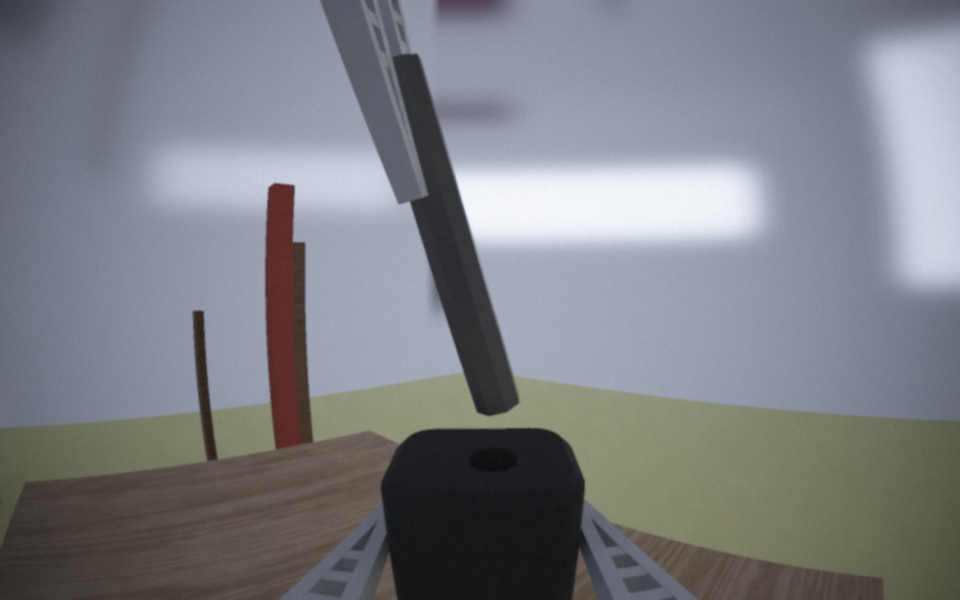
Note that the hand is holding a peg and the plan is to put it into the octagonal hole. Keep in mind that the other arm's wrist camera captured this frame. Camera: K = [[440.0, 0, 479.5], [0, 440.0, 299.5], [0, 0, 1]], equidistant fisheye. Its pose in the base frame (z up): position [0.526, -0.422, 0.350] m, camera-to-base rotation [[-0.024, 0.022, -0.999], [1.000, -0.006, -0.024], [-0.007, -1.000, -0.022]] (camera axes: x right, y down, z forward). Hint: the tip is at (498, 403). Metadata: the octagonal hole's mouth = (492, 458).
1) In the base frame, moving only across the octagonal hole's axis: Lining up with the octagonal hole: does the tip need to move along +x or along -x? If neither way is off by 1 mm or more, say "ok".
+x
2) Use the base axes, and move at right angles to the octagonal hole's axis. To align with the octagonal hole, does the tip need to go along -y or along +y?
-y
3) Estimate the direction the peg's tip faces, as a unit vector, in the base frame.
[-0.23, 0.26, -0.94]
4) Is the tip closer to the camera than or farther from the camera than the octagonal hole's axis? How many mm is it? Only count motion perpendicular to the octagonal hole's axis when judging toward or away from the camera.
farther, 4.2 mm
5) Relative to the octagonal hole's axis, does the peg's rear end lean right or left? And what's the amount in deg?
left, 15°
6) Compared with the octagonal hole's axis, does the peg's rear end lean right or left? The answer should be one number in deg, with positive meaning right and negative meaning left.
-15
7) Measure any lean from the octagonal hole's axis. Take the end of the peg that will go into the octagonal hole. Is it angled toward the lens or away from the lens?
Away from the lens
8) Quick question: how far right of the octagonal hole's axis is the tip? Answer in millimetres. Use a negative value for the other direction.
1.1
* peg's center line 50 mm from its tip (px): (417, 134)
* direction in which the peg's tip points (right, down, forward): [0.28, 0.93, 0.24]
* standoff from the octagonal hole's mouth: 9.5 mm
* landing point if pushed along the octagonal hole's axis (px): (498, 448)
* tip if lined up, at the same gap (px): (492, 411)
